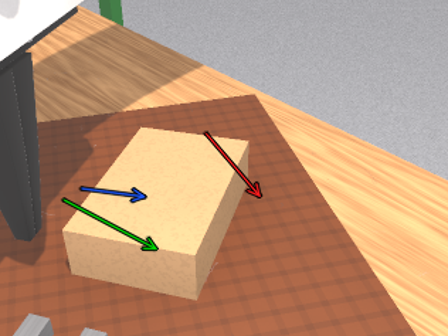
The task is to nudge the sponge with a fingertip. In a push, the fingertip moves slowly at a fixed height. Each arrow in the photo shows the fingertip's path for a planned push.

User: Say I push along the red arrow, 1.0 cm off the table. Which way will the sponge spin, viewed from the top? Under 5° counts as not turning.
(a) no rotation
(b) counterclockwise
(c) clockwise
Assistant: c
